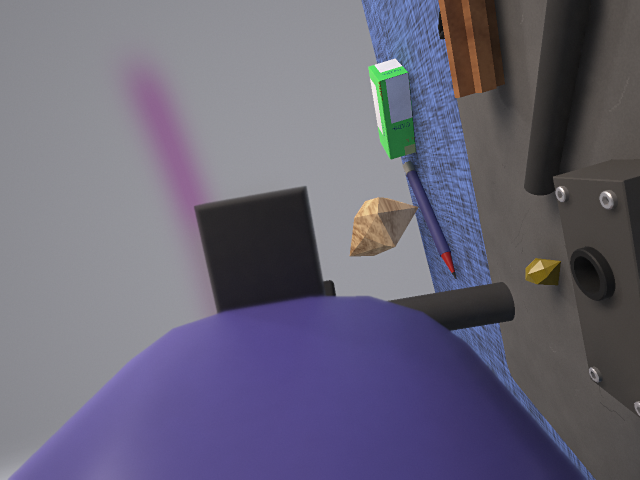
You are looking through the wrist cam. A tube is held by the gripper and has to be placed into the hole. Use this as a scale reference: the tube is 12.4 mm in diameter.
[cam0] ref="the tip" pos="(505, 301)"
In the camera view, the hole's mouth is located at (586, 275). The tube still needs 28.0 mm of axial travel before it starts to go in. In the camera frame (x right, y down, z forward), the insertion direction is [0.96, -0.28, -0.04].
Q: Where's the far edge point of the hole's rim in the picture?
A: (576, 277)
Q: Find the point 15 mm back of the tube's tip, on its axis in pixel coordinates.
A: (458, 309)
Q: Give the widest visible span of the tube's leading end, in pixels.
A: 40 px
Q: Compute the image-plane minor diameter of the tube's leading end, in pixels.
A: 15 px
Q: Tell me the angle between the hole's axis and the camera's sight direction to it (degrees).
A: 62°
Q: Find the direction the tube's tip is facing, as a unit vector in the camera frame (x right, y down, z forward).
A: [0.99, -0.17, -0.03]
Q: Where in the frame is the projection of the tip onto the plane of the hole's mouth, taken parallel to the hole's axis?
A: (592, 277)
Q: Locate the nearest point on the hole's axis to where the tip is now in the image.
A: (501, 298)
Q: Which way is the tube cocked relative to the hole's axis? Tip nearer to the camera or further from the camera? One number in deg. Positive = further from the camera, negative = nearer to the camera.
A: 3
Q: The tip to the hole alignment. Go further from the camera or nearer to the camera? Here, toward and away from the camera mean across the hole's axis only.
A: further
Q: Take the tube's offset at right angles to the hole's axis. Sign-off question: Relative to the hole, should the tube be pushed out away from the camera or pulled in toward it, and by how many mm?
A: Out away from the camera, 3.0 mm
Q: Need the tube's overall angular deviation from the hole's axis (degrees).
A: 7°
